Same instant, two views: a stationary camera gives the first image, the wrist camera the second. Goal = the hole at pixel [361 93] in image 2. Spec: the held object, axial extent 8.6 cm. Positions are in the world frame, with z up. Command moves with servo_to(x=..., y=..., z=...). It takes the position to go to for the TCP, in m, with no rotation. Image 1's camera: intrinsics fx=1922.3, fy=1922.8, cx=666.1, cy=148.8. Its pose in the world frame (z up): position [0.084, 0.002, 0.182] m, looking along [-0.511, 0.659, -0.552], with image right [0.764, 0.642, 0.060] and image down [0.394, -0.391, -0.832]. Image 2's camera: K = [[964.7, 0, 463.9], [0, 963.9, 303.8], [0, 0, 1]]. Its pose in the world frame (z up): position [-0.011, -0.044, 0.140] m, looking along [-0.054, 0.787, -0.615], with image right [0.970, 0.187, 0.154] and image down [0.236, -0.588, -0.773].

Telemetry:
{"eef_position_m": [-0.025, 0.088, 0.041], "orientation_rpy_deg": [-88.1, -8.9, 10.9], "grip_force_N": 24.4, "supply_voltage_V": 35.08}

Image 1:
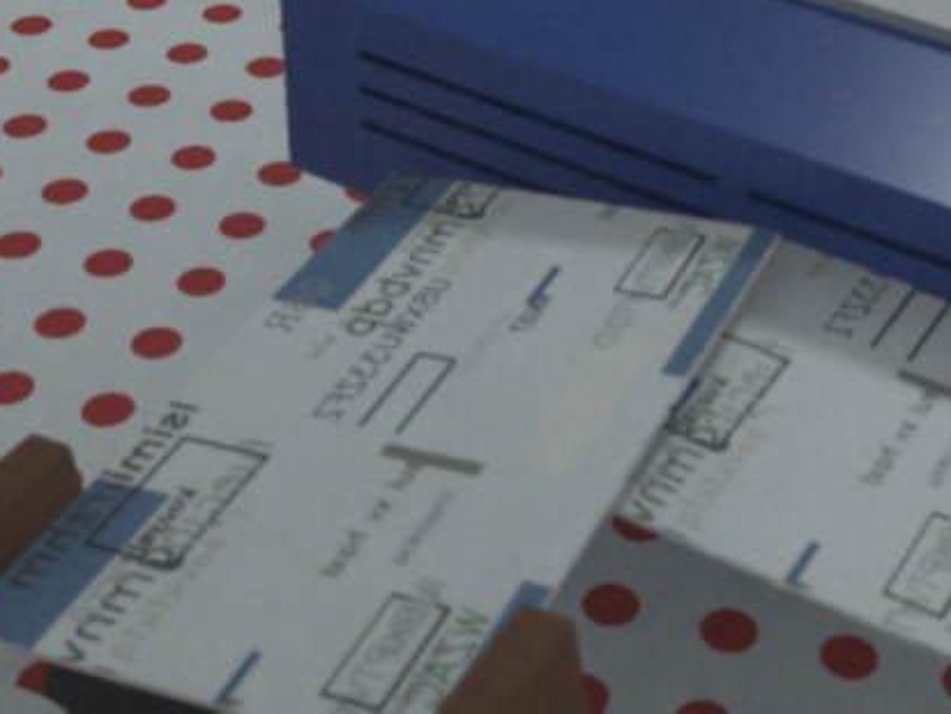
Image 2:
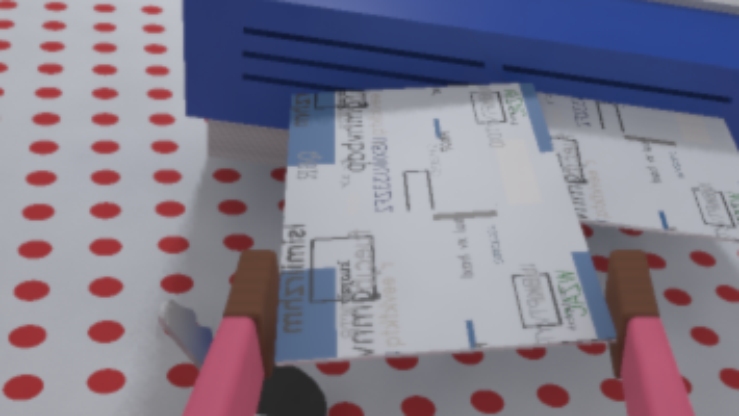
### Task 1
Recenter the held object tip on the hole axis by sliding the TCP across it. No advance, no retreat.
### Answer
servo_to(x=-0.037, y=0.086, z=0.035)

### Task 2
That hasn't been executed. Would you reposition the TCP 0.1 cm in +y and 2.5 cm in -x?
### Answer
servo_to(x=-0.050, y=0.089, z=0.041)

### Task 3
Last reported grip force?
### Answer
24.4 N
